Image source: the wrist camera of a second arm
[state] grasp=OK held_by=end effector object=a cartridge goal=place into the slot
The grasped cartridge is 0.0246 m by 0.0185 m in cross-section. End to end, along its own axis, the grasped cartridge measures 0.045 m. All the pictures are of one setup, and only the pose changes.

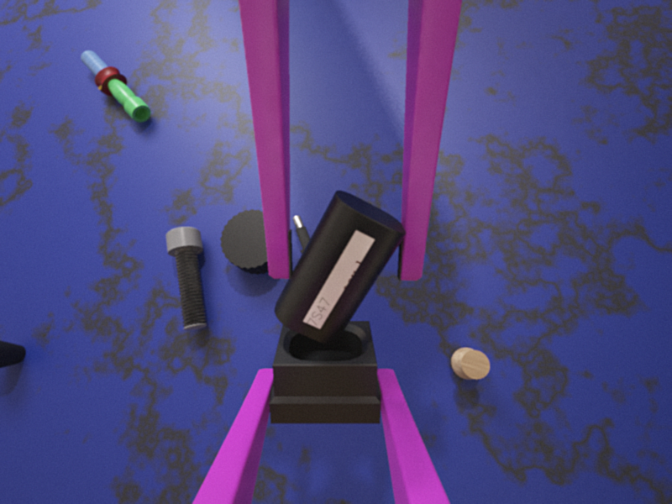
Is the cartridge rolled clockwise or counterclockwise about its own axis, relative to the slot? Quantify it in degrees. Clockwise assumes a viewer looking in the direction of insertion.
Counterclockwise, 0.1 deg

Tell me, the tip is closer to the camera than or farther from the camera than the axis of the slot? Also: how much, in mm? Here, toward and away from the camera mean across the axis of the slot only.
Farther, 0.8 mm
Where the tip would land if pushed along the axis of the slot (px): (307, 339)

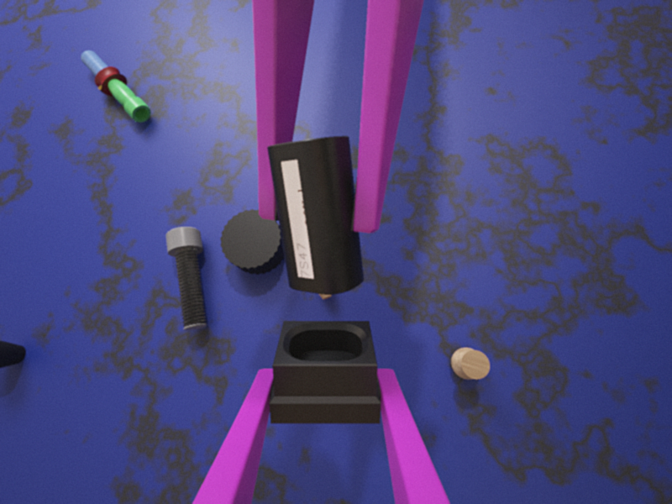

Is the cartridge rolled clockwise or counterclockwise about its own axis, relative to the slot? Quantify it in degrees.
Clockwise, 35.5 deg

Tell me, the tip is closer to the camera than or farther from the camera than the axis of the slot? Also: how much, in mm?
Closer, 2.0 mm
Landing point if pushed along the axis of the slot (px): (326, 343)

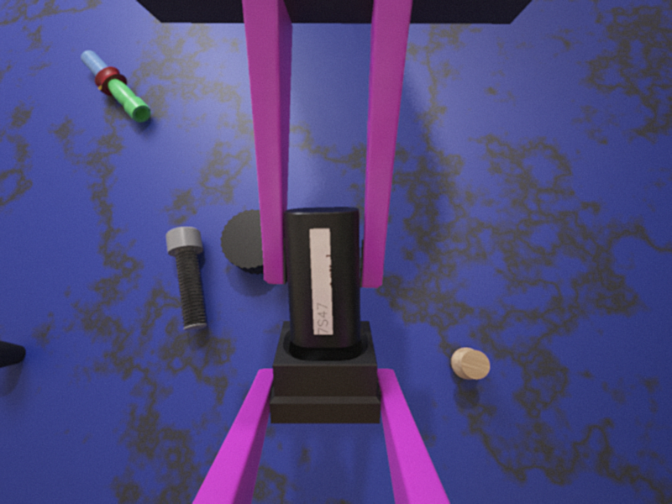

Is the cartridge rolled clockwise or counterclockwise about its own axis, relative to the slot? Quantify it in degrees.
Clockwise, 3.5 deg

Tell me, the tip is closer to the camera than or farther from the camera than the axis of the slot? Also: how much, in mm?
Farther, 0.6 mm
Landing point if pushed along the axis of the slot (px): (326, 339)

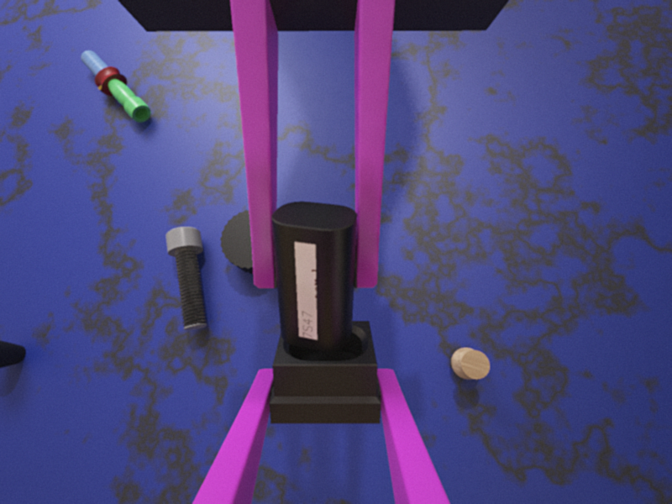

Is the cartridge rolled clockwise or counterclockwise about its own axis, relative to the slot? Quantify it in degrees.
Clockwise, 14.8 deg

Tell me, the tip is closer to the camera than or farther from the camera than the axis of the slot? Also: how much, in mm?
Farther, 0.7 mm
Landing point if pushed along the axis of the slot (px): (316, 339)

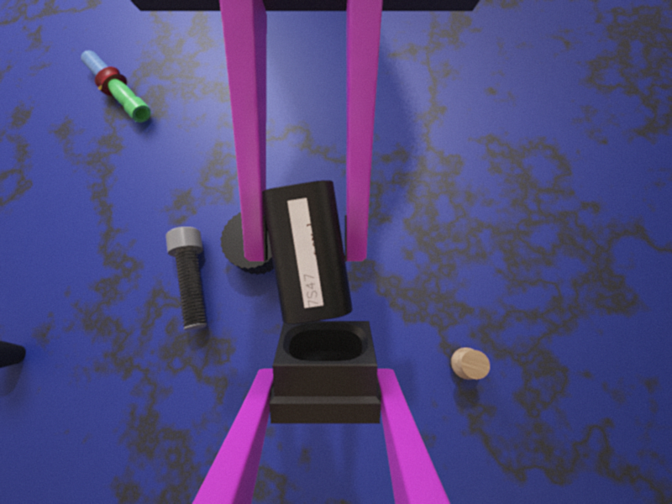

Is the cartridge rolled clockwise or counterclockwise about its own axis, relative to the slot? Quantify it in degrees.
0.0 deg

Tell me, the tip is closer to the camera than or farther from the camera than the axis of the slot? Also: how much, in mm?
Farther, 1.7 mm
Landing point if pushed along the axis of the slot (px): (318, 337)

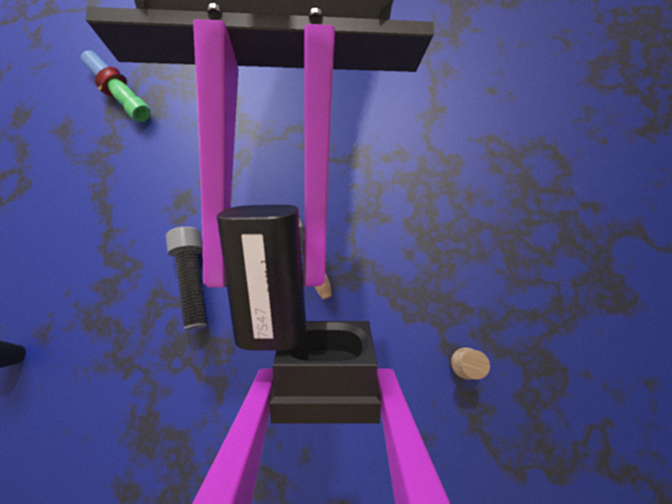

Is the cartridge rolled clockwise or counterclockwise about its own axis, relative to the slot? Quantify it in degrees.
Clockwise, 3.5 deg
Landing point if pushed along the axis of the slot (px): (271, 341)

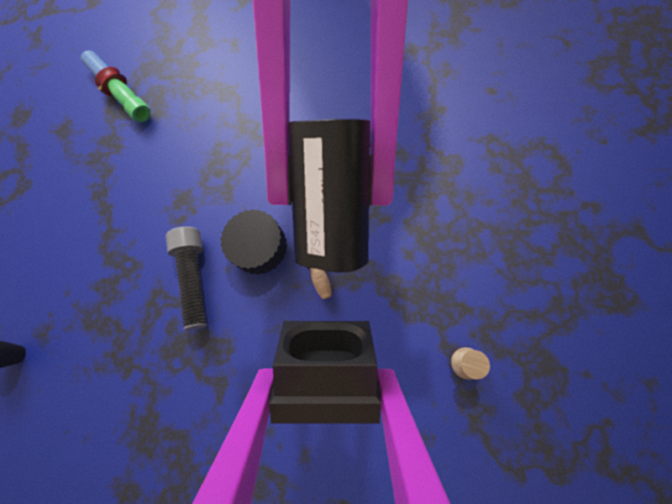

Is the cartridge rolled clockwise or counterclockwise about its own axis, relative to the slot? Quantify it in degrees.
Clockwise, 30.6 deg

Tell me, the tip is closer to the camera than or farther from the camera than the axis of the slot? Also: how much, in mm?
Farther, 3.7 mm
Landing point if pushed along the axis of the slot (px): (331, 334)

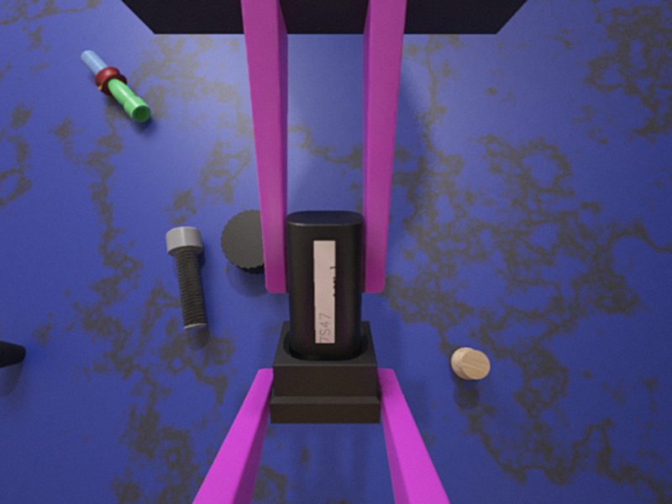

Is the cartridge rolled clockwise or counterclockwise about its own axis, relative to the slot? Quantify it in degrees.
0.0 deg

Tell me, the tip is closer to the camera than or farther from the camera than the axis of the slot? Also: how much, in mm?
0.0 mm
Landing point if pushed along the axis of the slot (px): (325, 340)
